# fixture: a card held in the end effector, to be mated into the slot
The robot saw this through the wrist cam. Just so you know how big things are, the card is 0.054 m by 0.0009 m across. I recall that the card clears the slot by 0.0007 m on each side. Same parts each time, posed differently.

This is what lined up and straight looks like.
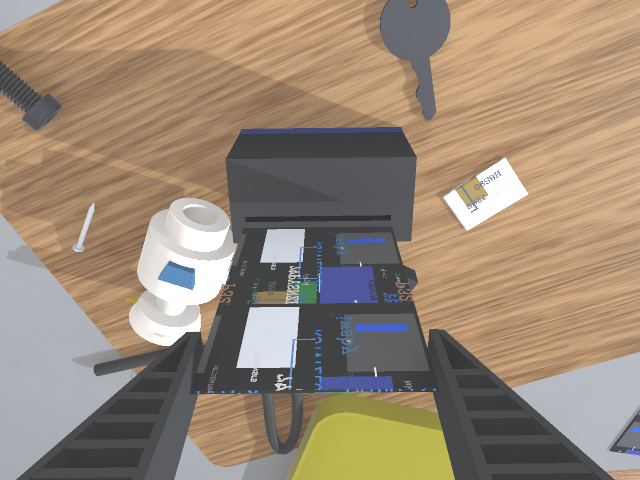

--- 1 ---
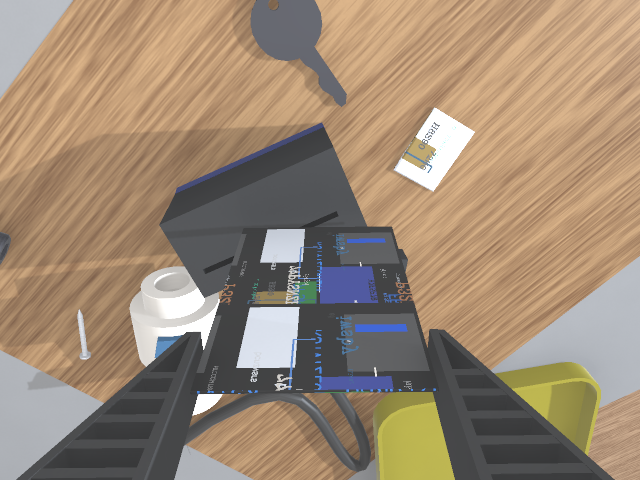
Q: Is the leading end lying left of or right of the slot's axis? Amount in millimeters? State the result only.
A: right, 18.1 mm
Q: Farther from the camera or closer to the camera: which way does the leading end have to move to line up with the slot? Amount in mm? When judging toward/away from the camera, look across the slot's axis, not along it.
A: farther, 5.9 mm
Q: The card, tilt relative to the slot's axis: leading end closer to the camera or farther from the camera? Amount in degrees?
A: closer, 2 degrees
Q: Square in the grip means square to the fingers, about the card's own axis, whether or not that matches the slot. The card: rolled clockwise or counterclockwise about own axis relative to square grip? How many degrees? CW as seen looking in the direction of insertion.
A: 0 degrees
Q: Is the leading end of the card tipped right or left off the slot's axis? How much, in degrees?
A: right, 5 degrees
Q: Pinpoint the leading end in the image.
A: (317, 228)

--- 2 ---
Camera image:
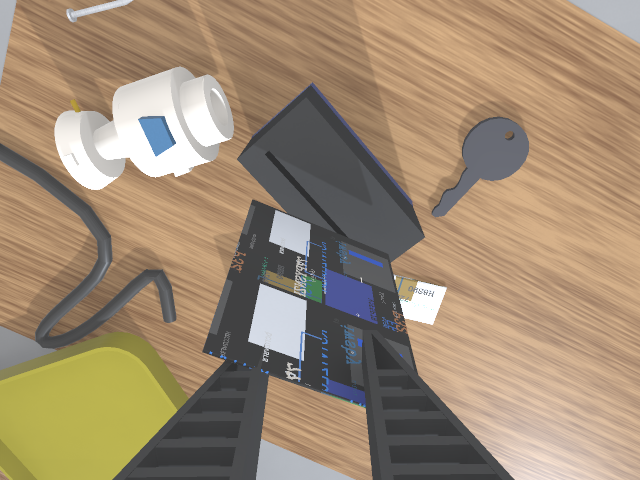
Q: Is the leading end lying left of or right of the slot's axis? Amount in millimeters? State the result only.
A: right, 2.3 mm
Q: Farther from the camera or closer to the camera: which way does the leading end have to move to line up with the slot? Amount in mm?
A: closer, 4.6 mm
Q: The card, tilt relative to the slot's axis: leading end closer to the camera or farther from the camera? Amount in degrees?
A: closer, 3 degrees
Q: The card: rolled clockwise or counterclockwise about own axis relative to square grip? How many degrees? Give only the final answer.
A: clockwise, 25 degrees
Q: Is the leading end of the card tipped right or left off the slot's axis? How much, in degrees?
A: left, 2 degrees
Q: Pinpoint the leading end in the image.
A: (321, 228)

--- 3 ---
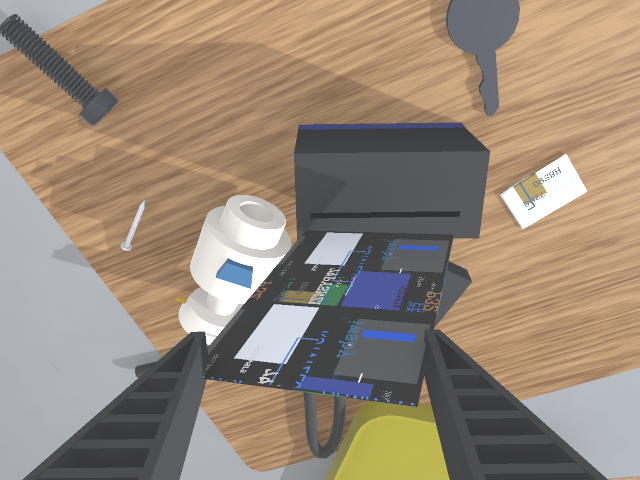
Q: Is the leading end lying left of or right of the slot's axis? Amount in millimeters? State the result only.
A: left, 4.6 mm
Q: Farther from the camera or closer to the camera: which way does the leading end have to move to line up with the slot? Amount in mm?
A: closer, 2.6 mm
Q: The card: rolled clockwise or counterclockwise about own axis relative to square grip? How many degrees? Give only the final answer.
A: counterclockwise, 5 degrees
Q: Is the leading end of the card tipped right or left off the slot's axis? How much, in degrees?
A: right, 17 degrees
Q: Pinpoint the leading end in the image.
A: (376, 233)

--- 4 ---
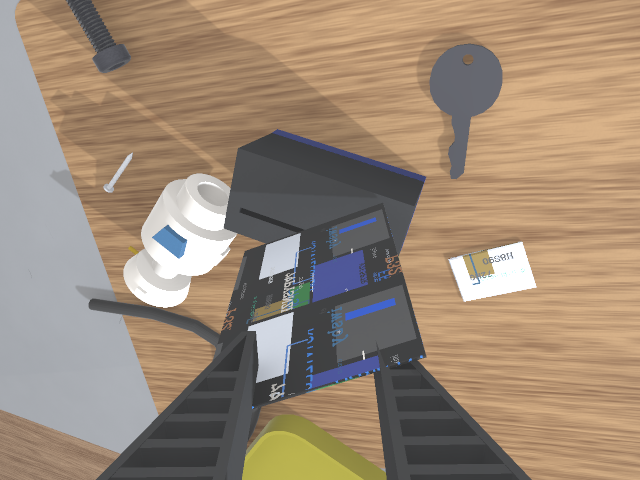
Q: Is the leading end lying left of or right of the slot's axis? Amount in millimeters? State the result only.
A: right, 5.3 mm
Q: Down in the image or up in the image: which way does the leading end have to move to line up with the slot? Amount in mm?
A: down, 4.9 mm
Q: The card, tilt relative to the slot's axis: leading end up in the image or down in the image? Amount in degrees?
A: up, 5 degrees
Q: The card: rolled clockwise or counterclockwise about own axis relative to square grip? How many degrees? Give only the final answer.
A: counterclockwise, 20 degrees
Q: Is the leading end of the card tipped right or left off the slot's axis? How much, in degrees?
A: left, 16 degrees
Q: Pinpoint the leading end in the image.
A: (312, 228)
